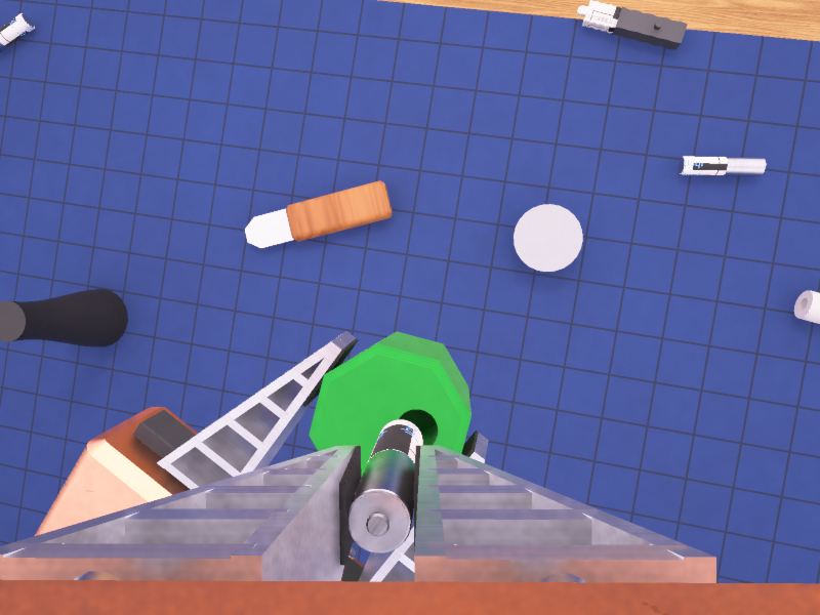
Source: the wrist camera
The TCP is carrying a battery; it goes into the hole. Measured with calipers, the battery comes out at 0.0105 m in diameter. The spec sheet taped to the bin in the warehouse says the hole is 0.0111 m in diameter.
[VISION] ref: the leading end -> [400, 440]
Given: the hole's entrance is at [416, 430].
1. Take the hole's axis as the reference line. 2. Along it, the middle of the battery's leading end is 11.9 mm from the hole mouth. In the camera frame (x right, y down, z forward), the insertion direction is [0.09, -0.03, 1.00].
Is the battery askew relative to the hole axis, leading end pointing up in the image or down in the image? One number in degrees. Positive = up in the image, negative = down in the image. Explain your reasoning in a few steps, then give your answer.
Leading end at [400, 440]
30 mm back along its center line: [387, 488]
If it were straight, that would be at [383, 485]
The difference has a component of 3.4 px down in the image
At about 5.39 px/mm, that's 3.4 / 5.39 = 0.6 mm
Its back end leans asin(0.6 / 30) = 1° that way, so its leading end points up in the image
Final answer: 1
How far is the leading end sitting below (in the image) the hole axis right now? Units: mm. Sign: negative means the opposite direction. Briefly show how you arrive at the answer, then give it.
Leading end at [400, 440], hole at [416, 430]
Gap along the axis ≈ 11.9 mm
Pushed straight in, it lands at [405, 428]
Its miss has a component of 1.7 px up in the image
Scale that way ≈ 3.82 px/mm
Offset = 1.7 / 3.82 = 0.4 mm
Final answer: -0.4
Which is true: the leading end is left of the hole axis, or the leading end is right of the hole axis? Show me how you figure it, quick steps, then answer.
Leading end at [400, 440], hole at [416, 430]
Gap along the axis ≈ 11.9 mm
Pushed straight in, it lands at [405, 428]
Its miss has a component of 11.1 px left
Scale that way ≈ 3.83 px/mm
Offset = 11.1 / 3.83 = 2.9 mm
Final answer: left
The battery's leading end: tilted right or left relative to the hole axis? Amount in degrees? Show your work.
Leading end at [400, 440]
30 mm back along its center line: [387, 488]
If it were straight, that would be at [383, 485]
The difference has a component of 3.7 px right
At about 5.4 px/mm, that's 3.7 / 5.4 = 0.7 mm
Its back end leans asin(0.7 / 30) = 1° that way, so its leading end points left
Final answer: left, 1 degree
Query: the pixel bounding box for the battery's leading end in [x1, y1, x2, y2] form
[379, 420, 421, 461]
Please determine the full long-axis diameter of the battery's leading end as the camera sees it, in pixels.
42 px
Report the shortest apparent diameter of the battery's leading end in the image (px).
41 px
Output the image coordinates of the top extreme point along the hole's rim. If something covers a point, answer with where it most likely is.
[416, 409]
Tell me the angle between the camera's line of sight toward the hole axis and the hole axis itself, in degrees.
15 degrees
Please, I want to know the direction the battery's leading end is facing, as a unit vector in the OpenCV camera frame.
[0.06, -0.05, 1.00]
